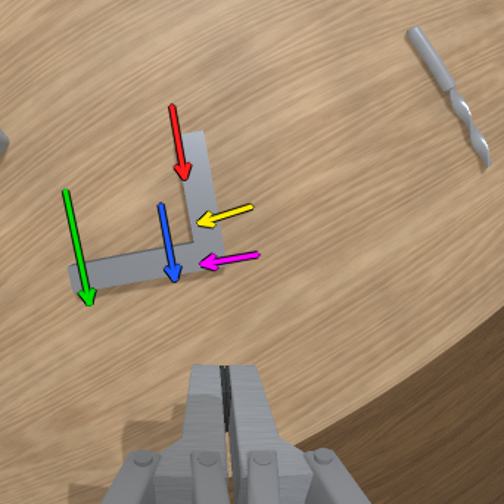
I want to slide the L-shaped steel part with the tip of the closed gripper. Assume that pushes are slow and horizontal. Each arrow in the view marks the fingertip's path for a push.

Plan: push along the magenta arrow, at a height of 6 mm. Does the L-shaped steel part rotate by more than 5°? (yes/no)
yes
